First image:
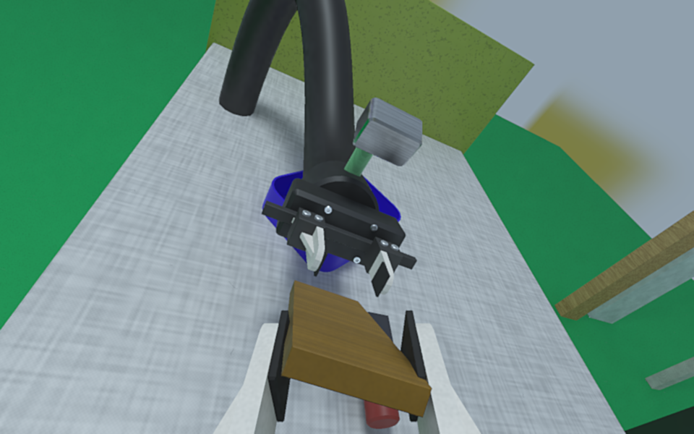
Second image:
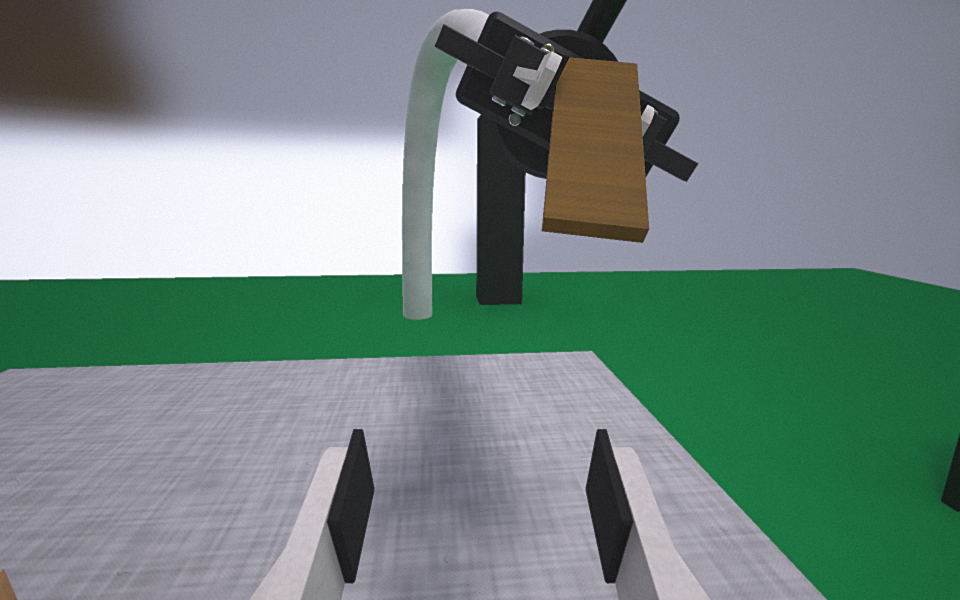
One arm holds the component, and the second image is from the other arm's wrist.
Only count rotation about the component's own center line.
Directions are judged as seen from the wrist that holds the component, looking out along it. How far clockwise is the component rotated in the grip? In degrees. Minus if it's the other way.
+20
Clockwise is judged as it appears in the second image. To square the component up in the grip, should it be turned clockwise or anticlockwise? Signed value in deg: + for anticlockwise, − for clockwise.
-20
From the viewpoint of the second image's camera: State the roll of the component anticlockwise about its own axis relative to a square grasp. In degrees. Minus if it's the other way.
+20
